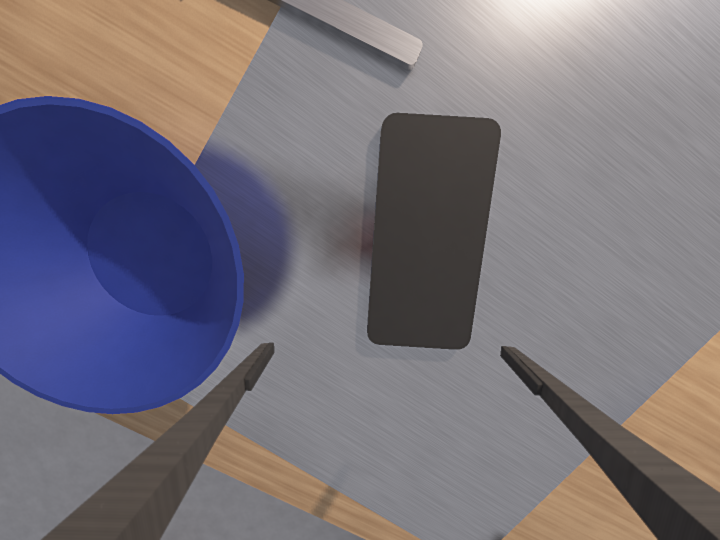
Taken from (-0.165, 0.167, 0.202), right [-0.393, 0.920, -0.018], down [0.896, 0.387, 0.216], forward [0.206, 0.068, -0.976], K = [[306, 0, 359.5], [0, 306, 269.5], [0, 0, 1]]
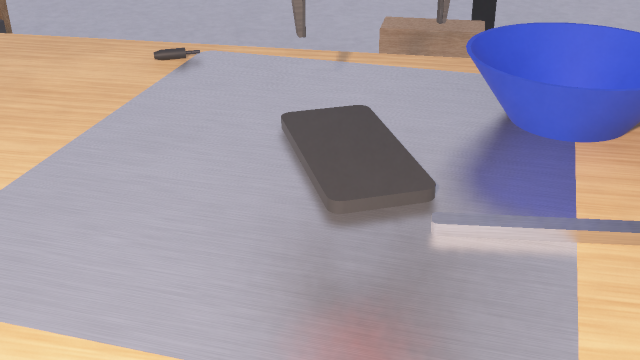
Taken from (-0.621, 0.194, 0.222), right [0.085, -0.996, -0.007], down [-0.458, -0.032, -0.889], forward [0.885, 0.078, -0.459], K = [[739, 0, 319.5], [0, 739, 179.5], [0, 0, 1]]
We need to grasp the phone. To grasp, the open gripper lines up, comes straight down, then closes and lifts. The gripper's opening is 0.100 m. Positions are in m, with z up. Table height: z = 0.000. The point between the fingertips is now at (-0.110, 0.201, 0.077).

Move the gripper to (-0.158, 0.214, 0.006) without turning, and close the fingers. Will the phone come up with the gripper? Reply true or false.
true
